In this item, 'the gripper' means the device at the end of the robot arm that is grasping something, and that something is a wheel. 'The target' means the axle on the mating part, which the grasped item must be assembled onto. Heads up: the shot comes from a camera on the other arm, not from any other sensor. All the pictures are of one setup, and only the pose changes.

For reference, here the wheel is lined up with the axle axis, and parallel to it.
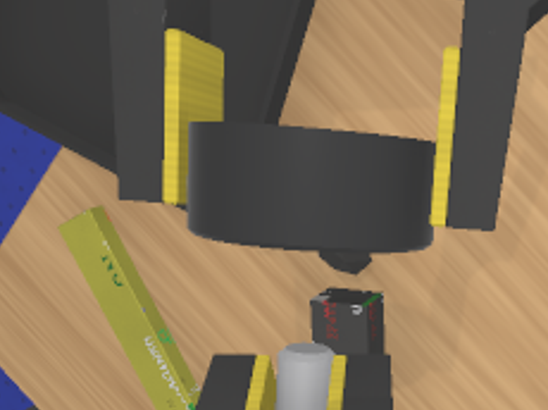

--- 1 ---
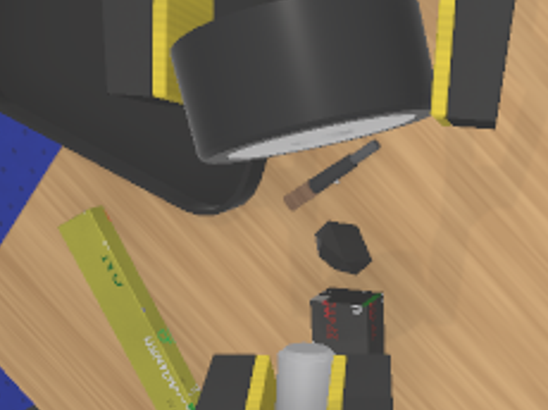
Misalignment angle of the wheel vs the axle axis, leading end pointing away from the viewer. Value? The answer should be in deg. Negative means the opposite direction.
-3

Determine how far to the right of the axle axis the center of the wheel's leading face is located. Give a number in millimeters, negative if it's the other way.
0.8

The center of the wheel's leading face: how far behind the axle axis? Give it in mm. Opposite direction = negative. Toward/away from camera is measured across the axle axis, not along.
1.4
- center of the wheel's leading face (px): (322, 137)
